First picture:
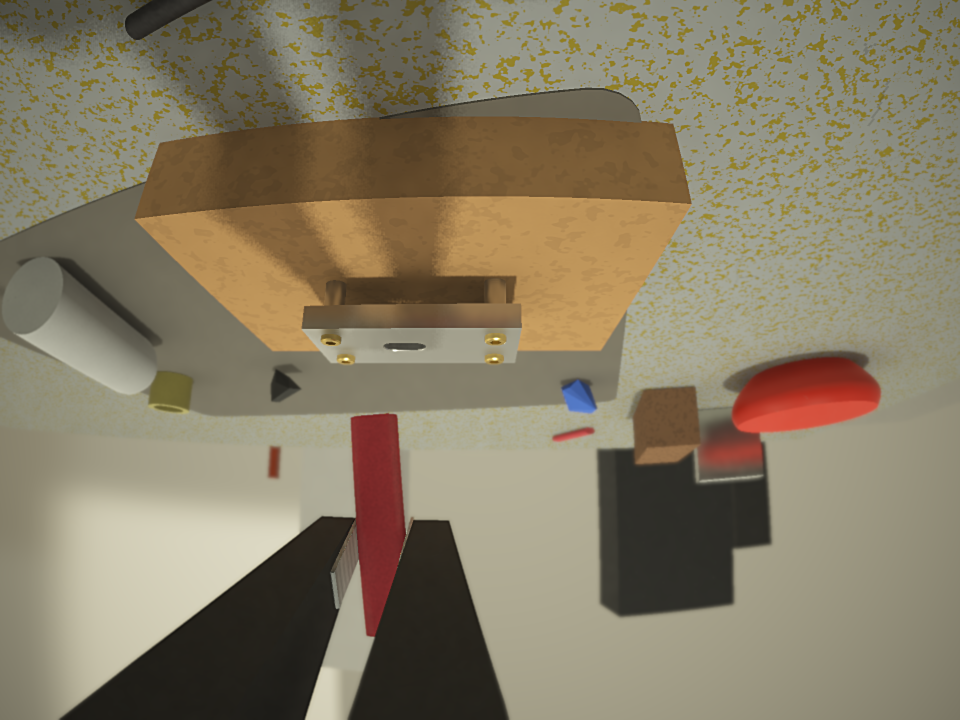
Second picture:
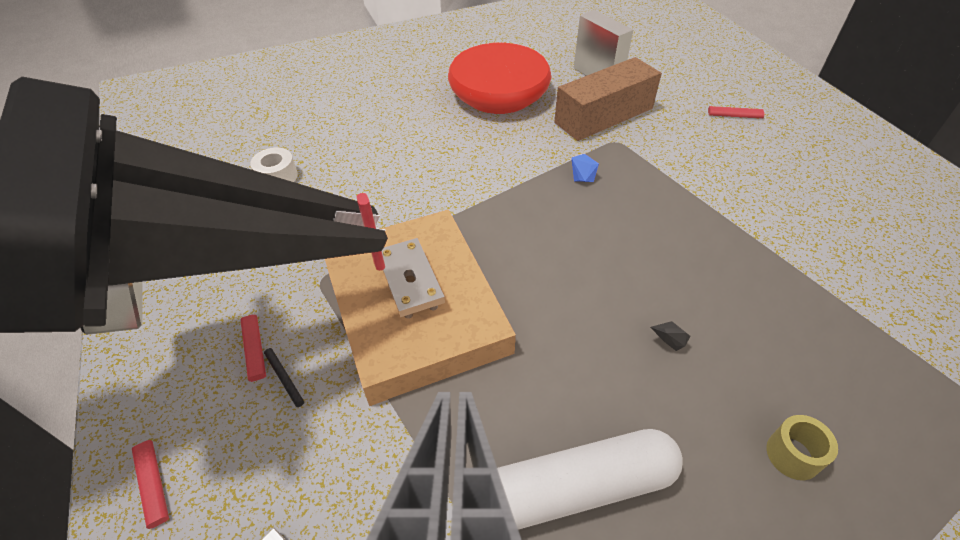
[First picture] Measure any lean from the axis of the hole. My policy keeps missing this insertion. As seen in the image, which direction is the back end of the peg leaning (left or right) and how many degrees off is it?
Right, 5 degrees

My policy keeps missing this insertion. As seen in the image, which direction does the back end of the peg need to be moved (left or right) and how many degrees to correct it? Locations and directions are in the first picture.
Left, 5 degrees

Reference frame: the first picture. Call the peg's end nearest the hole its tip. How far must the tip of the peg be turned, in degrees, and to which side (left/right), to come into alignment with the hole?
5 degrees, right

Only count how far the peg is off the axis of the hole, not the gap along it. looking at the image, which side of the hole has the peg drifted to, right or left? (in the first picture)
left

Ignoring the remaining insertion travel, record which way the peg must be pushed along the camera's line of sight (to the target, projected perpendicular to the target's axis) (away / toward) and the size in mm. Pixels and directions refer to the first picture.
Away, 14.6 mm

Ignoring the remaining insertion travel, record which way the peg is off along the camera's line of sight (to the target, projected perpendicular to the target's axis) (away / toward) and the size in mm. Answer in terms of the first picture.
Toward, 14.6 mm
